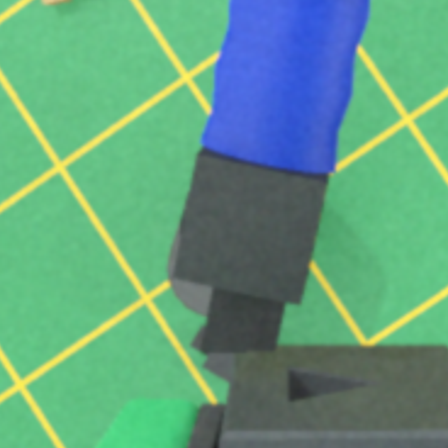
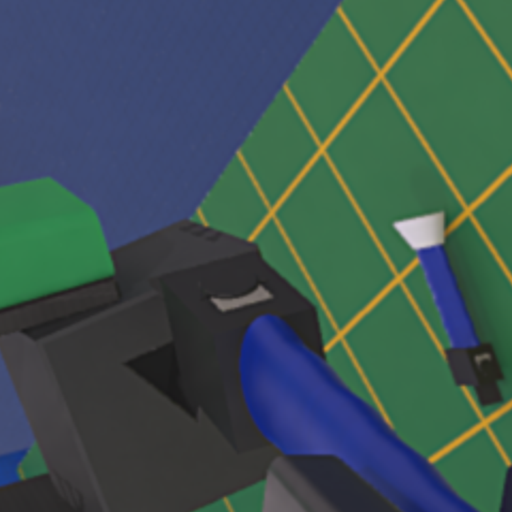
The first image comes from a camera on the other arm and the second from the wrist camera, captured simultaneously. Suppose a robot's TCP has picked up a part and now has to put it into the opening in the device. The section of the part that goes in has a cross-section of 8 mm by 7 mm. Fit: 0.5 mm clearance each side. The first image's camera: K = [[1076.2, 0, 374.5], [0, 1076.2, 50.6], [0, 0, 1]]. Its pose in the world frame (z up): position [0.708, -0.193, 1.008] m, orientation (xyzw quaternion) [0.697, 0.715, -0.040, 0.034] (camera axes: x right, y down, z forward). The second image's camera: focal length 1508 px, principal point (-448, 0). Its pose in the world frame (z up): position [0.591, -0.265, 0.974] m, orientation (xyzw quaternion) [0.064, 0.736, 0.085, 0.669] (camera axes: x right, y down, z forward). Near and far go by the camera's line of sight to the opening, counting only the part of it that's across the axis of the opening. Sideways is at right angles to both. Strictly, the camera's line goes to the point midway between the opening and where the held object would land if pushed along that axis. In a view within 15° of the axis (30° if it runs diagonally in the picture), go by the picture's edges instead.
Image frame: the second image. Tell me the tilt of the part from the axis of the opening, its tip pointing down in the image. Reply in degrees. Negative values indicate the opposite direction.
-13
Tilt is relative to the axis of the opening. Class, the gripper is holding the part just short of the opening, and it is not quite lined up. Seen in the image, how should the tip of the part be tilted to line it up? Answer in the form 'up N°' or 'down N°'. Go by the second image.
down 13°
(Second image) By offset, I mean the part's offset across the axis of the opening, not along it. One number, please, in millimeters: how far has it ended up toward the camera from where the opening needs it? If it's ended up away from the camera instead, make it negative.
+4.7 mm
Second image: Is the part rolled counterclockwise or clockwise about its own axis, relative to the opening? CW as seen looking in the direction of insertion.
Clockwise
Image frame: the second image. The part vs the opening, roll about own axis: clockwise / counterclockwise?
Clockwise
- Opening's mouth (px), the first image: (318, 383)
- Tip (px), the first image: (229, 342)
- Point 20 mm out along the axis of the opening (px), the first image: (323, 176)
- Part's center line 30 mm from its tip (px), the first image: (290, 47)
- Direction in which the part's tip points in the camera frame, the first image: [-0.21, 0.97, 0.15]
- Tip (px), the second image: (188, 288)
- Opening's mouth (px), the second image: (178, 369)
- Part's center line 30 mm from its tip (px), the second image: (337, 445)
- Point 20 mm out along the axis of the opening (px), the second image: (284, 429)
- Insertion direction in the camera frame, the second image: [-0.07, -0.03, 1.00]
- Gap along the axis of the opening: 3.1 mm
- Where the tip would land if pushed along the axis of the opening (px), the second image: (173, 281)
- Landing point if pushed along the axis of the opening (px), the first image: (229, 373)
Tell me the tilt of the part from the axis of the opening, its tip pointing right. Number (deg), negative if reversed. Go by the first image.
-10
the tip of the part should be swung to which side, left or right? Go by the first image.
right
